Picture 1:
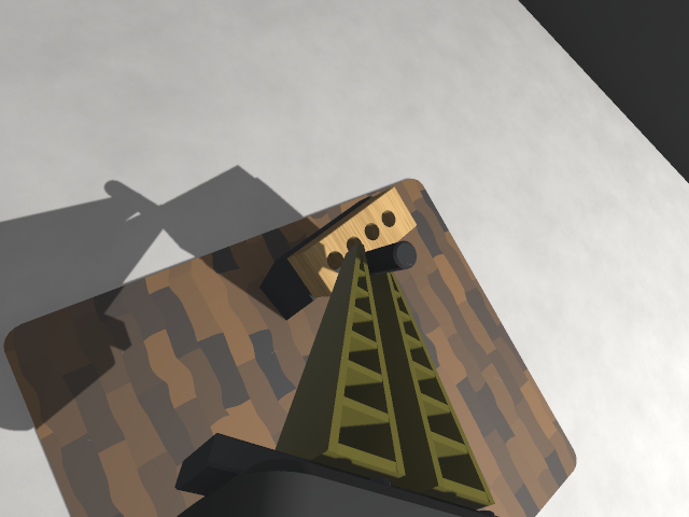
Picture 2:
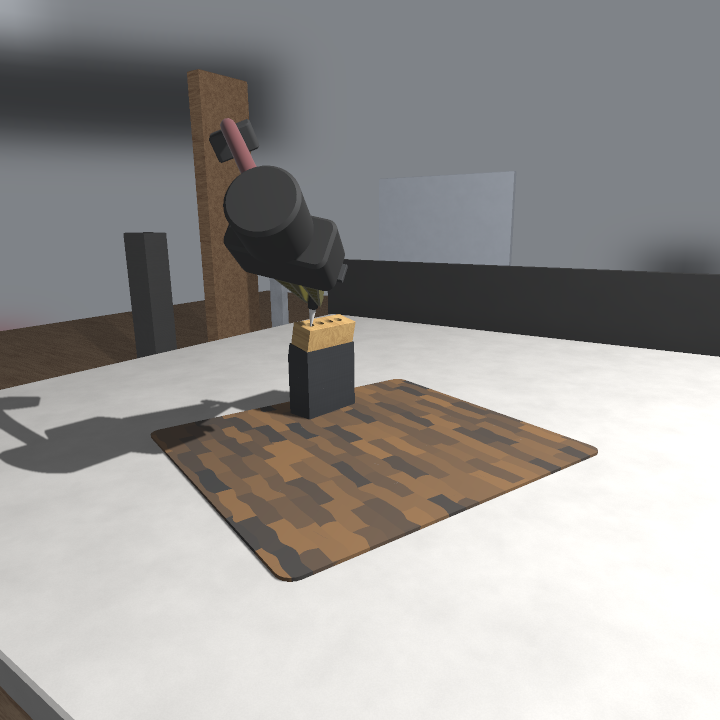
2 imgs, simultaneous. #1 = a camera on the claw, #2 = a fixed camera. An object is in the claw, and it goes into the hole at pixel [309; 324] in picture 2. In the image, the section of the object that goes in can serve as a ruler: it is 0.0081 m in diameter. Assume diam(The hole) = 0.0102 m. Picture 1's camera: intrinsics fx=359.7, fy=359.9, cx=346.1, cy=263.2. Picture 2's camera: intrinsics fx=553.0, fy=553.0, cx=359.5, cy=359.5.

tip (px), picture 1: [336, 271]
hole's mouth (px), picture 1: [335, 260]
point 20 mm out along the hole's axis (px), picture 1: [354, 255]
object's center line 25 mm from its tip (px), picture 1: [359, 265]
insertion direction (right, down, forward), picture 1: [-0.48, 0.11, 0.87]
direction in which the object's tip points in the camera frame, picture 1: [-0.46, 0.12, 0.88]
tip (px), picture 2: [310, 326]
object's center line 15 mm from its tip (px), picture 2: [312, 313]
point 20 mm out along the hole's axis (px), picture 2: [312, 308]
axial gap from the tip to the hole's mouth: 0.2 mm
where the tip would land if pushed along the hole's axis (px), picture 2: [310, 326]
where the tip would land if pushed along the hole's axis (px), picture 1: [336, 271]

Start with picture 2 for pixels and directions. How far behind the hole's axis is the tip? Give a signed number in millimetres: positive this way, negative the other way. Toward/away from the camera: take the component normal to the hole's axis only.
-5.7

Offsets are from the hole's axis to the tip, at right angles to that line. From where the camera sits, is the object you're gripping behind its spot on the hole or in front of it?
In front

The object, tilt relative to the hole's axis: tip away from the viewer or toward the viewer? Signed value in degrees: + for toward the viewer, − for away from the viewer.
0

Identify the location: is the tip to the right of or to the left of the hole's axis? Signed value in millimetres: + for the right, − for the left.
1.4
